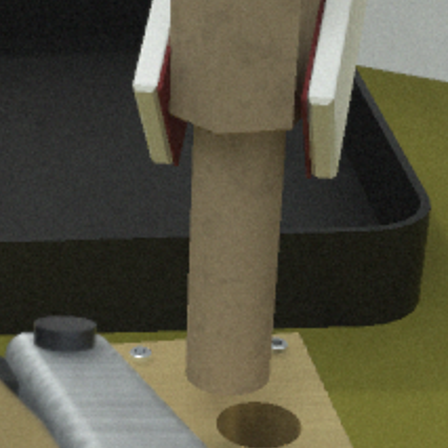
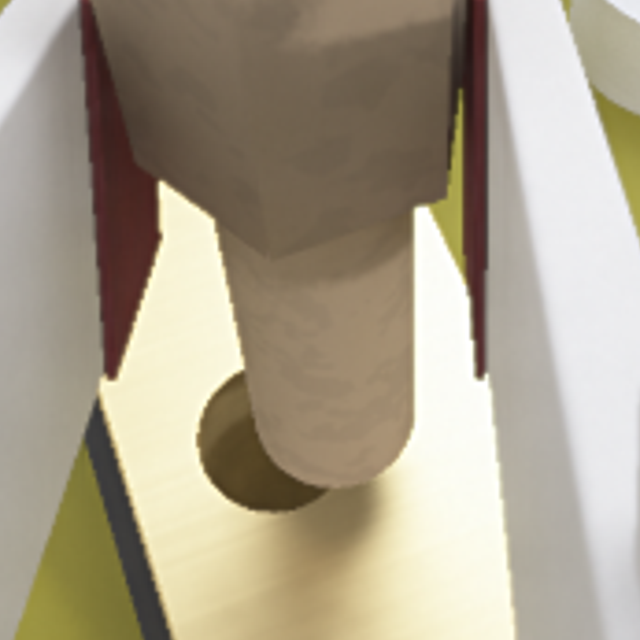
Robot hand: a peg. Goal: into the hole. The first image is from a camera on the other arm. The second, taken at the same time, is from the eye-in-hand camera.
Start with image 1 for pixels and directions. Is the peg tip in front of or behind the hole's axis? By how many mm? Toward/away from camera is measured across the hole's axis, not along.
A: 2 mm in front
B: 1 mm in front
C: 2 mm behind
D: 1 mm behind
C
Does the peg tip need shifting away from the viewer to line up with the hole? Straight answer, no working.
no
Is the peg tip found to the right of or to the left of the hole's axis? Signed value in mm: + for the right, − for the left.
-6
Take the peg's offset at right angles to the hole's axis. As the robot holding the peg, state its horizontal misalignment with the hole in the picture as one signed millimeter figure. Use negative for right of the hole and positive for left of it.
+6 mm
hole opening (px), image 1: (258, 424)
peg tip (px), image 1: (227, 373)
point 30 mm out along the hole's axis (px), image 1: (268, 271)
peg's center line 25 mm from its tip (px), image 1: (234, 242)
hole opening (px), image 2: (274, 434)
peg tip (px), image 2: (335, 407)
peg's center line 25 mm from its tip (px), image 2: (321, 274)
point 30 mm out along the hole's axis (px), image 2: (246, 285)
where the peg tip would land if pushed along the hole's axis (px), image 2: (339, 445)
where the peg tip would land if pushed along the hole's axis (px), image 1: (225, 416)
